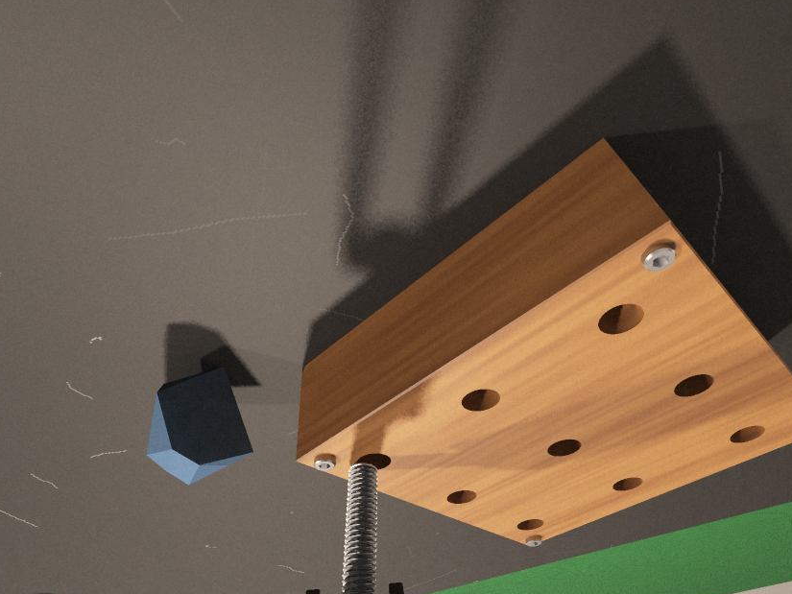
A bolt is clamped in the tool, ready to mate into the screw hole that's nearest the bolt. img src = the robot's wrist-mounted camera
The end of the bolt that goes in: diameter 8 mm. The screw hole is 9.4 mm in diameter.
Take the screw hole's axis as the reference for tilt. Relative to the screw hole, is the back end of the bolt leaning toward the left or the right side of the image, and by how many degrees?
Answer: Toward the left side, 4 degrees

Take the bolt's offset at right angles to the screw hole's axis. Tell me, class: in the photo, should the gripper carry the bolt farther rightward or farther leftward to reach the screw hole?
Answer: It should carry it farther rightward.

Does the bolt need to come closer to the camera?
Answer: Yes.
